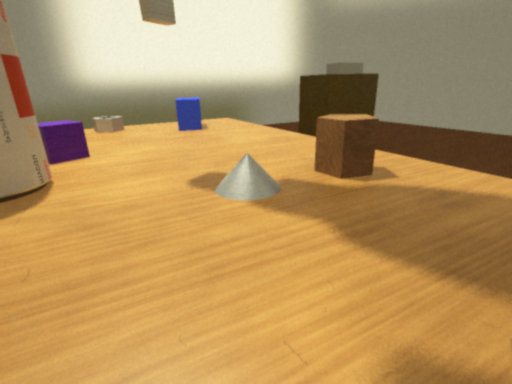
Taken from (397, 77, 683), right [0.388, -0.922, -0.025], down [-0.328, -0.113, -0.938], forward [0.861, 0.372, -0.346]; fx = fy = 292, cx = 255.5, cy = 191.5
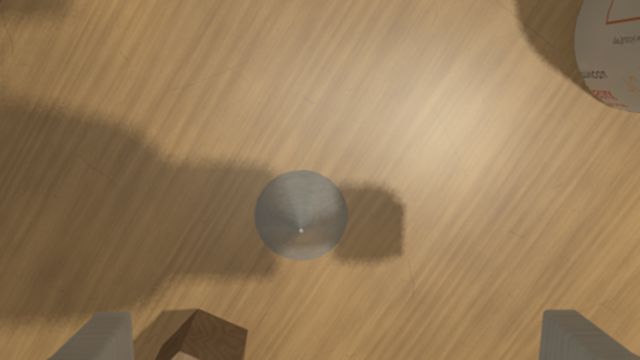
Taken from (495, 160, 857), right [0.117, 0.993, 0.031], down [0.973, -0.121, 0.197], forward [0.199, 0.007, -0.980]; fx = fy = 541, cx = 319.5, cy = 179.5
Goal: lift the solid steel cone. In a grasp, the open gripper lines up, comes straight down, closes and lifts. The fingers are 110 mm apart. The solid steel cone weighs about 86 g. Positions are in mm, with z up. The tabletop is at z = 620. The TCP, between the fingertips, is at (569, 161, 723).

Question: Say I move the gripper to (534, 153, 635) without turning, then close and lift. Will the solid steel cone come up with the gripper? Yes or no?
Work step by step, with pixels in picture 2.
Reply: Open fingertips: (162, 168) and (426, 169)
Their height above the table: 15 mm
Way in: clear.
Between the pads: nothing. They close 6 mm to the side of it.
Answer: No
